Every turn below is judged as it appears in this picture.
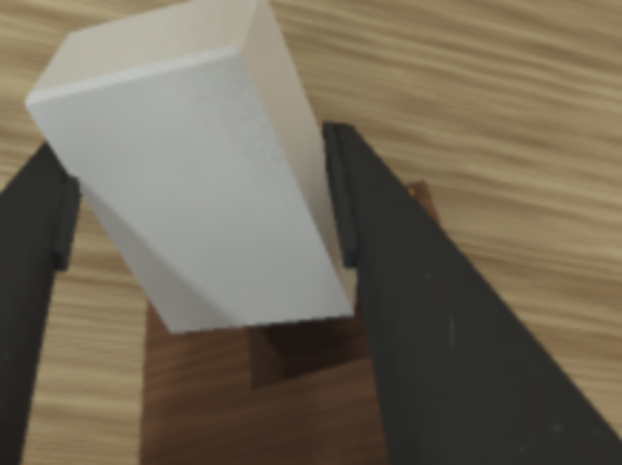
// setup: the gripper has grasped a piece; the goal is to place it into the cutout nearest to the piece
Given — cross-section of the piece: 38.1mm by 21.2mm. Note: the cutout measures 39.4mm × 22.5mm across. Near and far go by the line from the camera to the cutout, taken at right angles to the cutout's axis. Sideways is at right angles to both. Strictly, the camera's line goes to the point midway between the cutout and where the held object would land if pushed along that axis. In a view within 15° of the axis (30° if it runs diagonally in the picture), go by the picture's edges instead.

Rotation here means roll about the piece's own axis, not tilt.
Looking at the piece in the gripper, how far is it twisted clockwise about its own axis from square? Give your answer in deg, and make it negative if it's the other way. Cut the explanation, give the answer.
12.8
